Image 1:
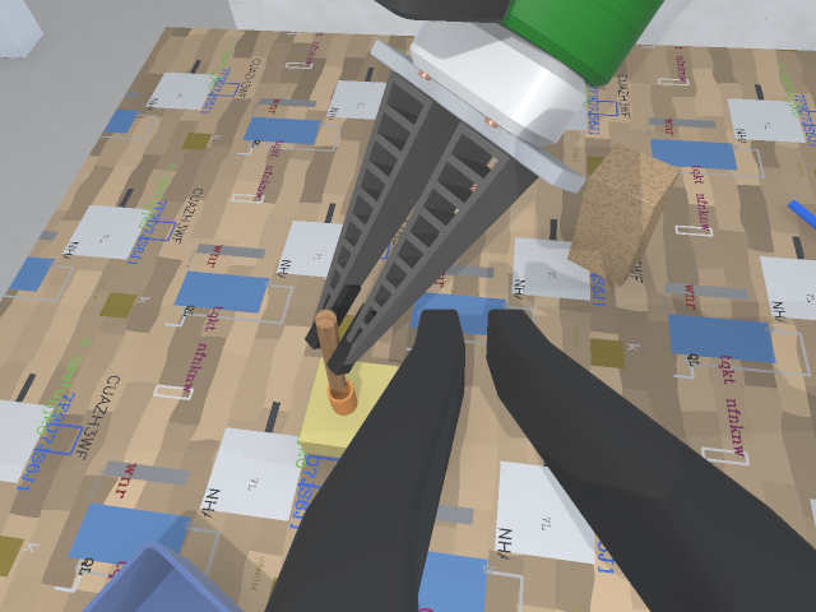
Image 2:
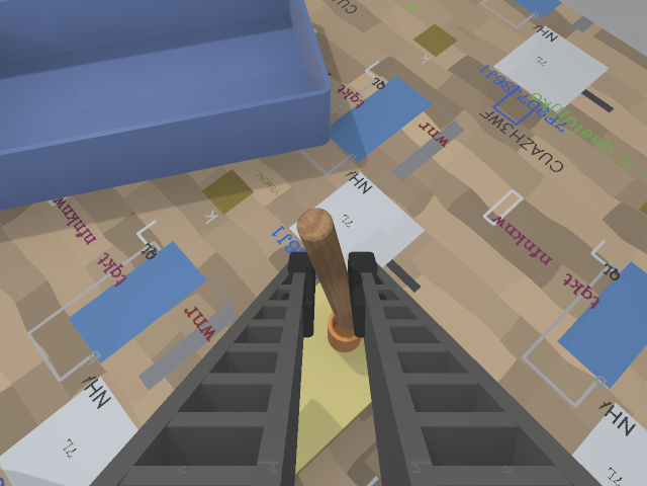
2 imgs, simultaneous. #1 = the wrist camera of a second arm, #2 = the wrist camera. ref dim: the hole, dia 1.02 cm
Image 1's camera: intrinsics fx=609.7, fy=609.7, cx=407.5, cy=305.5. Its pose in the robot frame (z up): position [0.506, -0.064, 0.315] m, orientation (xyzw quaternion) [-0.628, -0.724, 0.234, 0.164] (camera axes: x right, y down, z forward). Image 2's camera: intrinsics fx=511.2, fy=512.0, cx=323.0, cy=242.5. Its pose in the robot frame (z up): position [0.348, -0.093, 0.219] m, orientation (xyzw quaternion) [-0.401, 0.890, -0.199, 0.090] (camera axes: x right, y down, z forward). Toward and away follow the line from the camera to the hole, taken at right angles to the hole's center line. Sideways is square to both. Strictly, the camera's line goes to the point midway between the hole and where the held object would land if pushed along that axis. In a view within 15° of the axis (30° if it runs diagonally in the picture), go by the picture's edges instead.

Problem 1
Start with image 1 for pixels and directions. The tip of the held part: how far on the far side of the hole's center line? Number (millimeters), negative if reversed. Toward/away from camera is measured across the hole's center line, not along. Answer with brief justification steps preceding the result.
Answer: Image 1: leading end at (337, 383), hole at (340, 389)
Image 2: leading end at (348, 318), hole at (346, 323)
Let g be the gap along the axis, d the offset away from image 1's camera, and s the offset to the right in image 1
s ≈ -0.2 mm
In image 1 it looks 3.4 mm out along the axis: 0.45 g + 0.89 d = 3.4
In image 2 it looks 0.7 mm across the axis (right is positive): 0.98 d - 0.17 s = 0.7
Solving: g = 6.2 mm, d = 0.7 mm
=> +0.7
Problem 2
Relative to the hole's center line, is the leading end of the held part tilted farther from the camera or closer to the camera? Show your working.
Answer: If it were straight, the held part would be seen about 28° from end-on
It's seen about 20° from end-on
Its top leans 28 - 20 = 8° closer to the camera, so its leading end points farther from the camera
=> farther
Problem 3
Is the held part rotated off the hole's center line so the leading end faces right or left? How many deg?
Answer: 3° left
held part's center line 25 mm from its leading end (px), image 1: (334, 365)
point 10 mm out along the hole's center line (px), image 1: (337, 381)
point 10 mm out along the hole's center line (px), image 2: (347, 315)
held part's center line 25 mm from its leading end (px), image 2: (340, 295)
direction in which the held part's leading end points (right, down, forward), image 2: [0.15, 0.42, 0.90]
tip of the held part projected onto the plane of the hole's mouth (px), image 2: (347, 323)
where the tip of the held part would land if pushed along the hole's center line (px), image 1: (339, 388)
